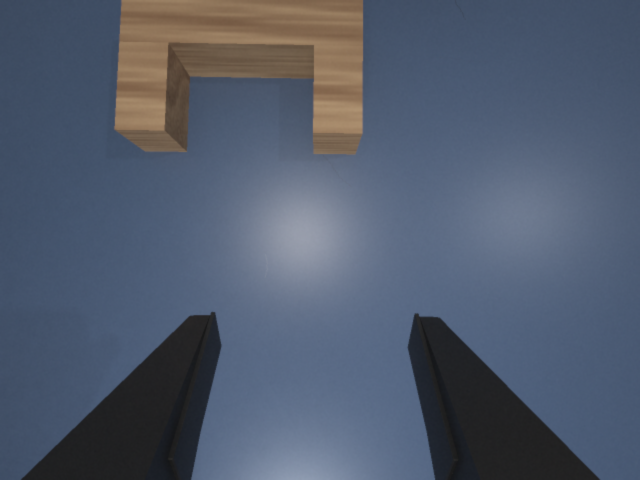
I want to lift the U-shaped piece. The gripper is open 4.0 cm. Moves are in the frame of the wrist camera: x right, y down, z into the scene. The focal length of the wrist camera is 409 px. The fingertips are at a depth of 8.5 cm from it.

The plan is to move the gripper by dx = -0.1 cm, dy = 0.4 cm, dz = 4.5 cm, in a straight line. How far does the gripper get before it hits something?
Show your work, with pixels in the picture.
Path of the gripper's tip: (314, 329) to (315, 310)
Height above the table: 14.0 cm to 9.5 cm
Nothing is in the way.
Answer: All the way
